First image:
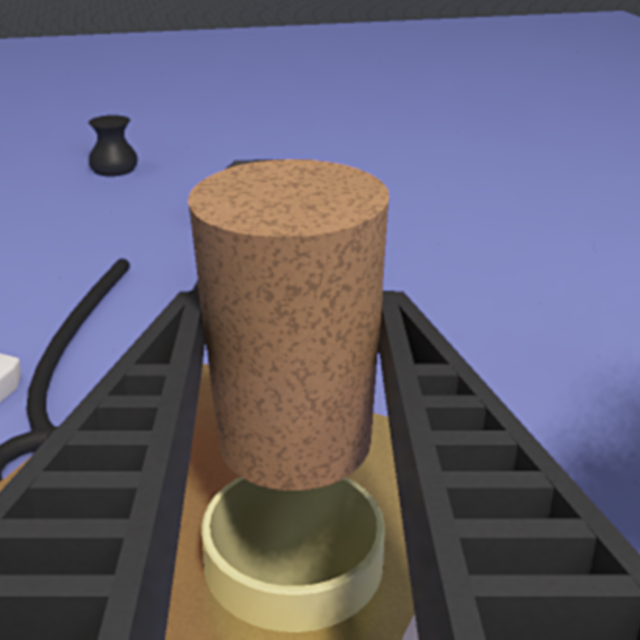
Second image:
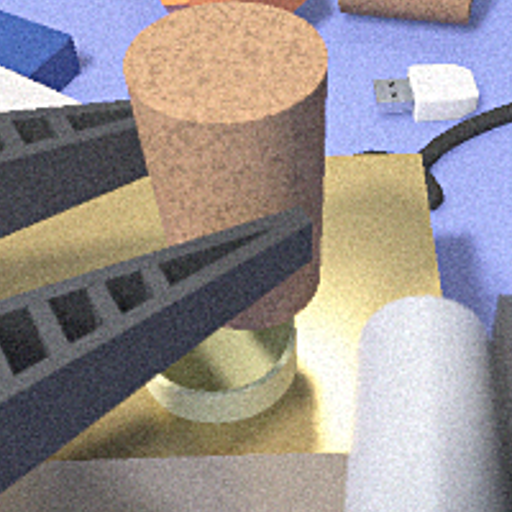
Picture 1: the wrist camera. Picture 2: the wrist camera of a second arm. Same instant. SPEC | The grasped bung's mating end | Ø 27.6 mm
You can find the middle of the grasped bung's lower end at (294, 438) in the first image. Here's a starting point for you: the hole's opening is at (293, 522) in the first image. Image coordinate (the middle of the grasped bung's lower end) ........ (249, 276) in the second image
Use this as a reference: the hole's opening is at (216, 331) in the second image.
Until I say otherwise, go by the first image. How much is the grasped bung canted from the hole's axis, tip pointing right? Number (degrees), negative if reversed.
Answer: 1
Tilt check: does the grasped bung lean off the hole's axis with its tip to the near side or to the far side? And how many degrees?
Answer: 0°
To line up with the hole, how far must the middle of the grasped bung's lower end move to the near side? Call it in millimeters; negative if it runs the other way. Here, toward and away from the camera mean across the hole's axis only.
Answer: 7.7
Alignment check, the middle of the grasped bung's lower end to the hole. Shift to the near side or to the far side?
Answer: Near side
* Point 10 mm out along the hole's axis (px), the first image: (293, 474)
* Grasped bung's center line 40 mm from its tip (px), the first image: (289, 222)
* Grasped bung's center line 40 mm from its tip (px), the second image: (228, 85)
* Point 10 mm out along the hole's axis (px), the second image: (210, 295)
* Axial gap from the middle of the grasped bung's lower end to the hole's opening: 11.3 mm
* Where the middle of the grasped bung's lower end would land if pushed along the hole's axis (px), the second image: (253, 317)
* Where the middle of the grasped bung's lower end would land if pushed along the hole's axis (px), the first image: (294, 490)
